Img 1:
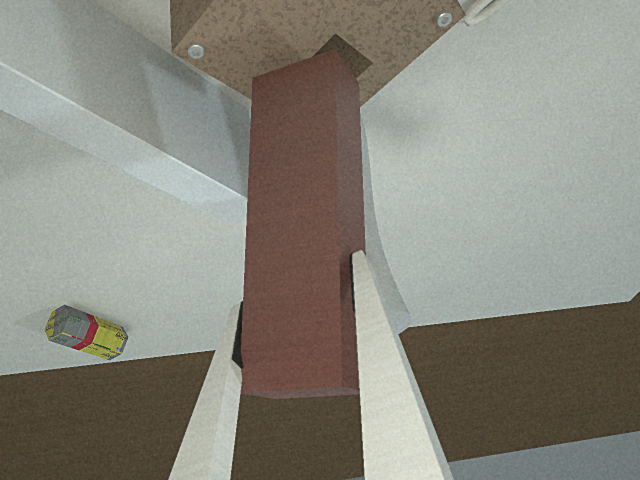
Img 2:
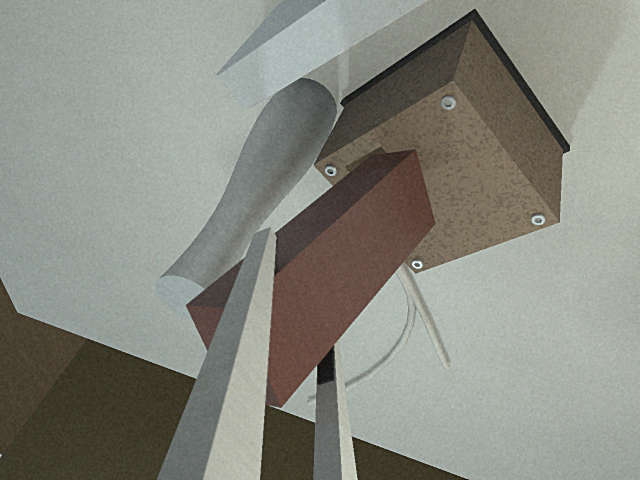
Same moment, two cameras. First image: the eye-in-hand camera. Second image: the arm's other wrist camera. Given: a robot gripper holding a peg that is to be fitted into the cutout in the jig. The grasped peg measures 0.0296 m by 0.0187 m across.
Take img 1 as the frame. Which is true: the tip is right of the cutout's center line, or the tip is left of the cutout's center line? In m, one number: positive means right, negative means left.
-0.006
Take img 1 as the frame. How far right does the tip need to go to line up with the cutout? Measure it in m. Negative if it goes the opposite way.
0.006
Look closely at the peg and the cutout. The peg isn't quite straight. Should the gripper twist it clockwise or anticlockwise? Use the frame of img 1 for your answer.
anticlockwise
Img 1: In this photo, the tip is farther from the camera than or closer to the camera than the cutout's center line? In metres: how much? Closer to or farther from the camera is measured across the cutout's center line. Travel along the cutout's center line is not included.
0.009 m closer
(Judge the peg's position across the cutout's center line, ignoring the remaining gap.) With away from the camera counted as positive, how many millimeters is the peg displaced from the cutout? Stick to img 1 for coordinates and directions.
-9 mm
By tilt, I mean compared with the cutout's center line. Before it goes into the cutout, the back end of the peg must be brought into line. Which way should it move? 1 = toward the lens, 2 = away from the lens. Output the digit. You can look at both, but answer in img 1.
1
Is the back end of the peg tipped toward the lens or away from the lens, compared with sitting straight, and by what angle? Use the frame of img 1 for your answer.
Away from the lens, 13°
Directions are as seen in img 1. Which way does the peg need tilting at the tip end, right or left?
Left
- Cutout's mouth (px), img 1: x=324, y=78
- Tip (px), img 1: x=306, y=80
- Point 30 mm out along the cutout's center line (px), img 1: x=340, y=137
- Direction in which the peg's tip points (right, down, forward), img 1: [-0.01, -0.93, 0.36]
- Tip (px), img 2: x=403, y=189
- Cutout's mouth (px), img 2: x=386, y=183
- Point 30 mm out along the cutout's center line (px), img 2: x=366, y=234
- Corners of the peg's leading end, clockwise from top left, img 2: x=371, y=155, x=415, y=149, x=435, y=223, x=392, y=225
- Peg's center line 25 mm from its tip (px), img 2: x=372, y=220
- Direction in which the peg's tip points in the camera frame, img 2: [0.53, -0.48, 0.70]
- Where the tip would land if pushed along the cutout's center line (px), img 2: x=408, y=173
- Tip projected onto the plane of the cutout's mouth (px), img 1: x=301, y=61
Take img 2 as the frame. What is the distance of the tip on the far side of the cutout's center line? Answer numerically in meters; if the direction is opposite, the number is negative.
-0.009
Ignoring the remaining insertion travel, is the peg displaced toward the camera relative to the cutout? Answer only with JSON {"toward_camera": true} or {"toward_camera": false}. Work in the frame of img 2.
{"toward_camera": true}
